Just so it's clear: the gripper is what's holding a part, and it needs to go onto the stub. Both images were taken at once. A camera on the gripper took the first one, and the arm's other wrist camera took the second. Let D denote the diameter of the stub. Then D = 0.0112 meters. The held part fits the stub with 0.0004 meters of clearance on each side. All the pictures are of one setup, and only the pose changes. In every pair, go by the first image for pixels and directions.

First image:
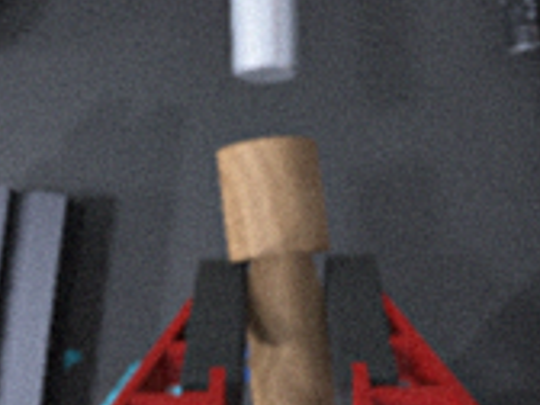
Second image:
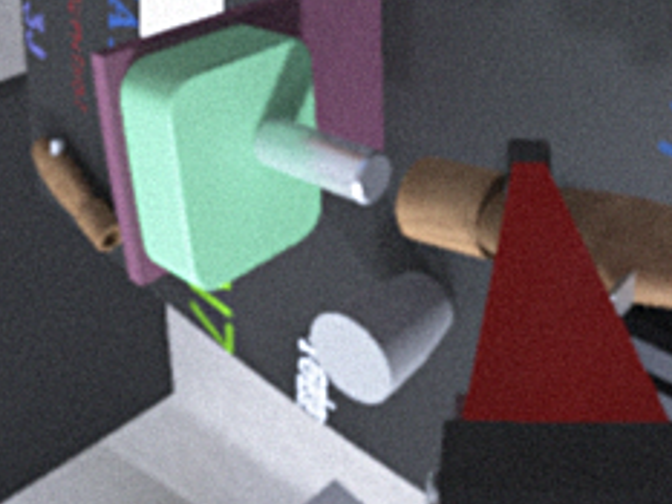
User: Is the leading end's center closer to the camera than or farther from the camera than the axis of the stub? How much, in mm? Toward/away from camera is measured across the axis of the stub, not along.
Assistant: 0 mm

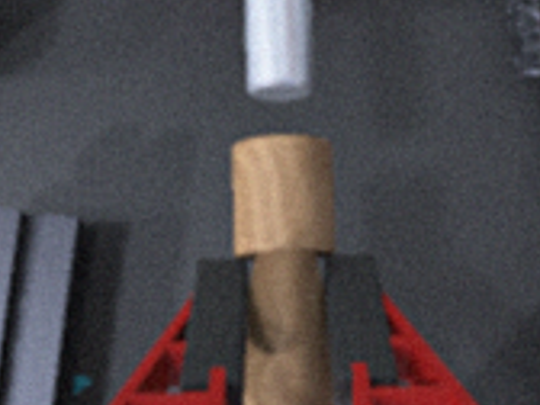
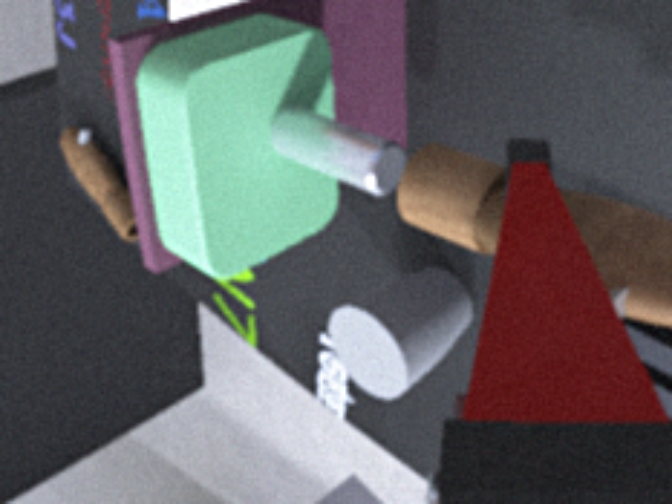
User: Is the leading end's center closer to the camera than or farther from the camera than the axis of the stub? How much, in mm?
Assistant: 0 mm

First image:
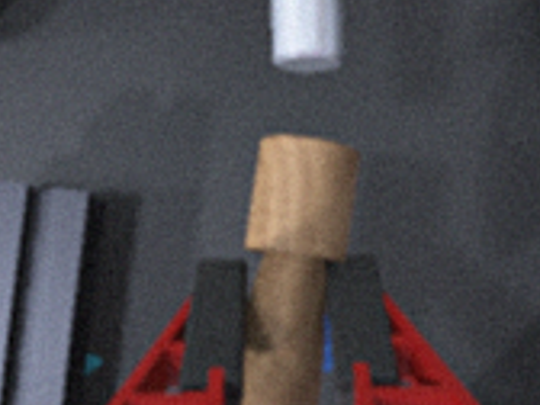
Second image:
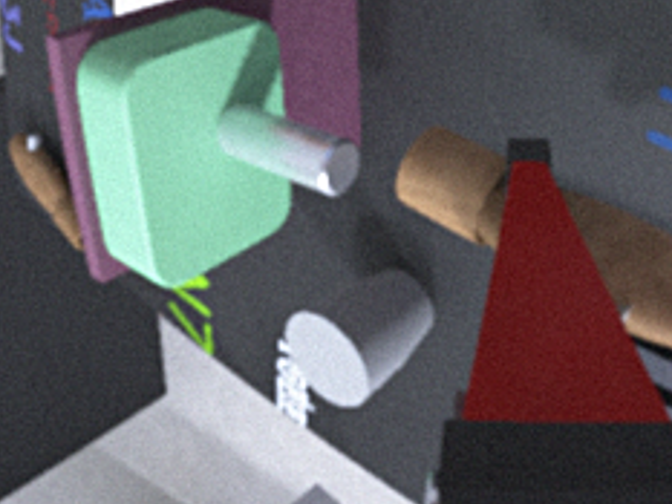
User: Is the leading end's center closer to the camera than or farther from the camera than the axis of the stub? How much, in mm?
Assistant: Farther, 10 mm

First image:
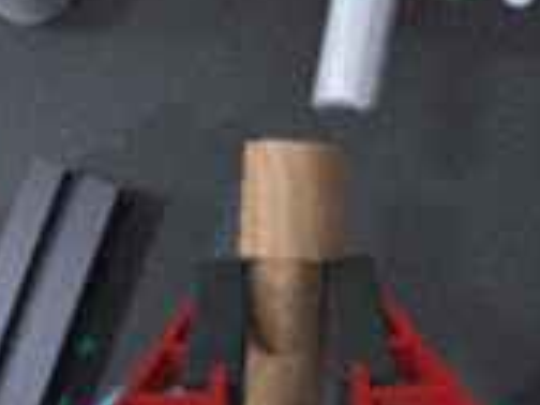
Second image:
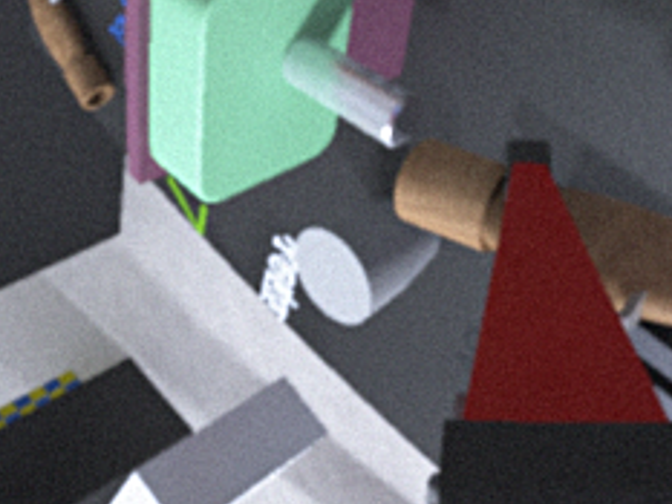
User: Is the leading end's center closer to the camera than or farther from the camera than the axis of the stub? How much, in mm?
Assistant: Closer, 4 mm
